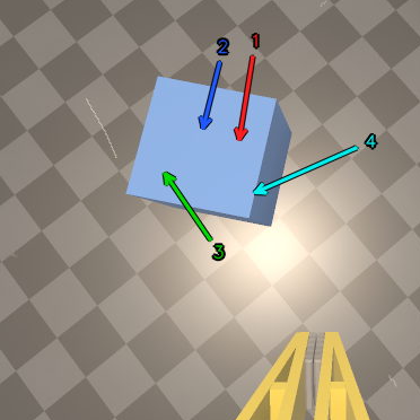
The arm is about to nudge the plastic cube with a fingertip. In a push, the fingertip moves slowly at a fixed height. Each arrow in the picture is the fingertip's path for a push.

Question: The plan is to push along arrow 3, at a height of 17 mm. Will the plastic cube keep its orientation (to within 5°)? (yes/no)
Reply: no
